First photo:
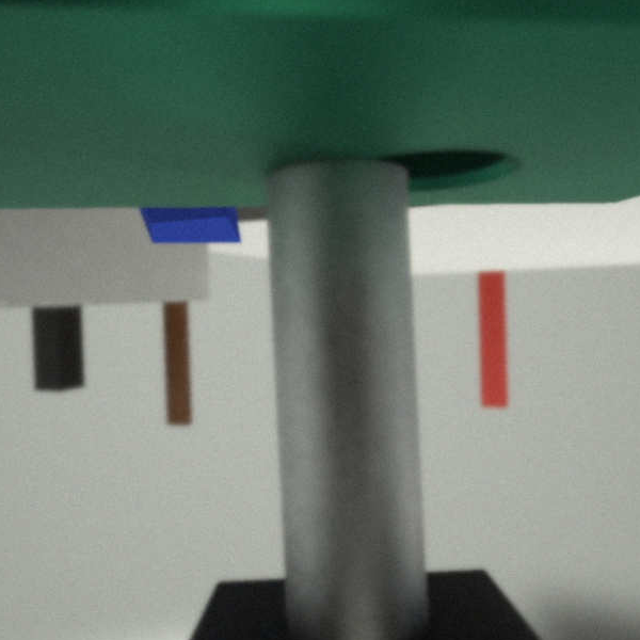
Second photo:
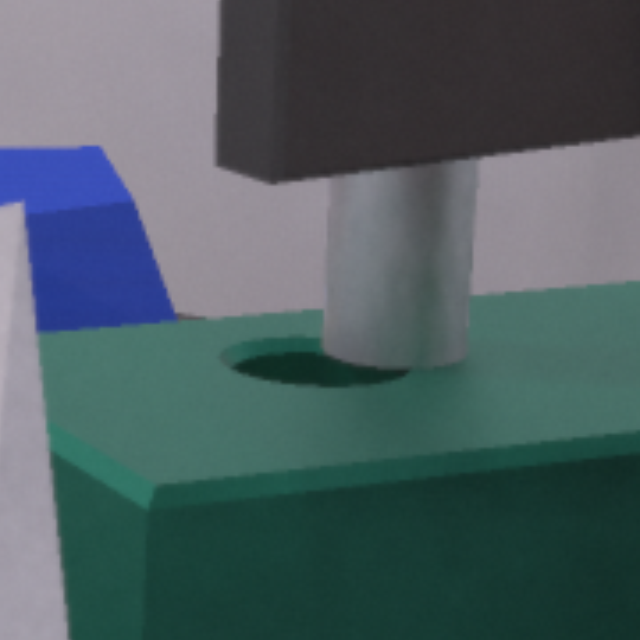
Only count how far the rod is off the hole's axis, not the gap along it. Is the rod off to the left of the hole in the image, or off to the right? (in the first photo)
It's off to the left.
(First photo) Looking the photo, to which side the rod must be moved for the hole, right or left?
Right
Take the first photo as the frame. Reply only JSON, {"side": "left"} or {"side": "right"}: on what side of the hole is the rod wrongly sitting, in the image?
{"side": "left"}
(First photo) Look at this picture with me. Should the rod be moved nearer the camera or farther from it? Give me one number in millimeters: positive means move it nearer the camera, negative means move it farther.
-1.4 mm
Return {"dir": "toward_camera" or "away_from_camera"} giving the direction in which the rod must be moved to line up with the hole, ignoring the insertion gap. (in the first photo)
{"dir": "away_from_camera"}
